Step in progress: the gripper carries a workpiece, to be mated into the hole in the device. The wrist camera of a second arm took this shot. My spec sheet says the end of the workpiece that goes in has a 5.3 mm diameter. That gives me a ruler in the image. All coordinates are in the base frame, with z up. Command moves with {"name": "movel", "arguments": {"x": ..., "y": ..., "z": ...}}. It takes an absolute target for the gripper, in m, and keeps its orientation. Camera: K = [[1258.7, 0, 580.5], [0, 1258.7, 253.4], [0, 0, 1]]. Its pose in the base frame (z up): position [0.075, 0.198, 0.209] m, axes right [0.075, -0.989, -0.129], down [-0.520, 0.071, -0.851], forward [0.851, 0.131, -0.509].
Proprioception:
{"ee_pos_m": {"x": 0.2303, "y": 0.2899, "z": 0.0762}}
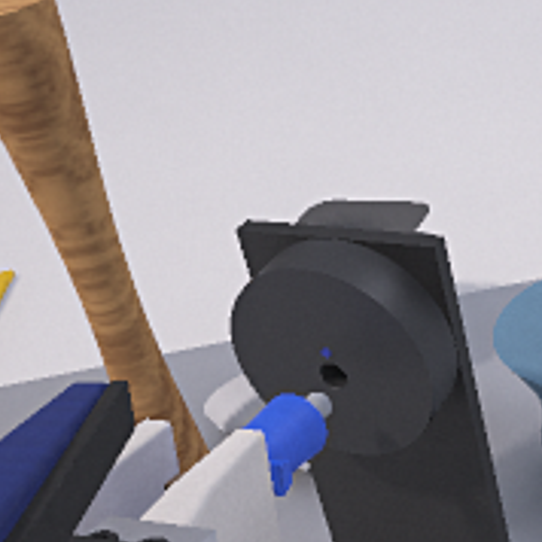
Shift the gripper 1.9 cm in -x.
{"name": "movel", "arguments": {"x": 0.2113, "y": 0.2899, "z": 0.0762}}

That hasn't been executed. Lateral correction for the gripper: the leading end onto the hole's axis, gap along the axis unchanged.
{"name": "movel", "arguments": {"x": 0.2310, "y": 0.2922, "z": 0.0757}}
